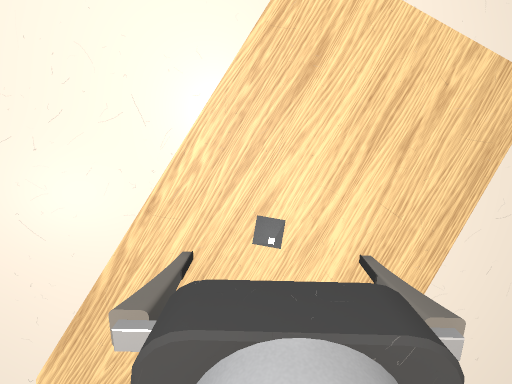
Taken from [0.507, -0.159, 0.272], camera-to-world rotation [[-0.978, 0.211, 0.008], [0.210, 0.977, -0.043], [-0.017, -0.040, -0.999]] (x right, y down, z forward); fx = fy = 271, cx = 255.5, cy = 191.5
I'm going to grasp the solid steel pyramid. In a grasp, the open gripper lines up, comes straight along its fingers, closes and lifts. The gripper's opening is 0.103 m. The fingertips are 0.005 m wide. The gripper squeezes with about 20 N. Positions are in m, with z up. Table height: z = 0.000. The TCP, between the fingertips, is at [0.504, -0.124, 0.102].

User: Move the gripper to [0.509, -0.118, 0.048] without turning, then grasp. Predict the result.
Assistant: The fingers miss it, and close on air.

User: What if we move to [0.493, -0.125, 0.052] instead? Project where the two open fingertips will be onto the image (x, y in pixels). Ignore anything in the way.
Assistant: [222, 239] and [351, 242]

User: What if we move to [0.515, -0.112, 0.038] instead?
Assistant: [202, 257] and [322, 260]

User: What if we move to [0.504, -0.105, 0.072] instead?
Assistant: [208, 273] and [350, 276]

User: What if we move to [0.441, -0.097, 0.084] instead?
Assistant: [297, 270] and [450, 273]

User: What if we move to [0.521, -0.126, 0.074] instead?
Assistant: [179, 250] and [321, 253]

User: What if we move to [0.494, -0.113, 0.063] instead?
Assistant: [221, 257] and [357, 260]

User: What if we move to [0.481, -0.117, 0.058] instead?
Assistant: [237, 247] and [369, 250]

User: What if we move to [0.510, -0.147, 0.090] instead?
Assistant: [183, 219] and [337, 222]
